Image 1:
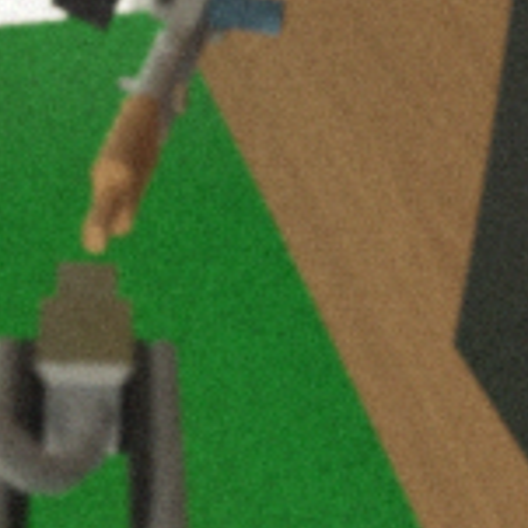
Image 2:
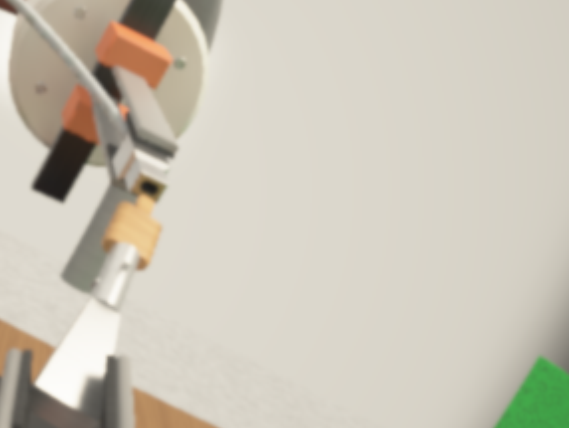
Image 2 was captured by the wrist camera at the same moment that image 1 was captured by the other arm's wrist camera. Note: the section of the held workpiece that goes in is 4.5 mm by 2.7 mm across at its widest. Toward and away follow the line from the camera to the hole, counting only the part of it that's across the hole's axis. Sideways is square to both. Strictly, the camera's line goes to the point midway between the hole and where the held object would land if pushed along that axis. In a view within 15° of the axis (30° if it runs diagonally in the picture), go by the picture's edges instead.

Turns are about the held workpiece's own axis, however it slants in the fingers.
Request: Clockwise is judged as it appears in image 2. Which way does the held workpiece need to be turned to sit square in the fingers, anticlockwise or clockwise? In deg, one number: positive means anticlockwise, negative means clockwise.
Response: 25
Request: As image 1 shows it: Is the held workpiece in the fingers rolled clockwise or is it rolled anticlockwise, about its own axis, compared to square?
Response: anticlockwise
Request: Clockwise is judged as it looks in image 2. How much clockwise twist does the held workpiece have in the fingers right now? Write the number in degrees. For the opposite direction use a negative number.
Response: 25
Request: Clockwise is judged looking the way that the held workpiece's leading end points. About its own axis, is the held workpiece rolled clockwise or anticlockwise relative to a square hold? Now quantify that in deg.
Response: 25° clockwise
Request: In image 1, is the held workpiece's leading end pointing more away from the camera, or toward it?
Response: toward
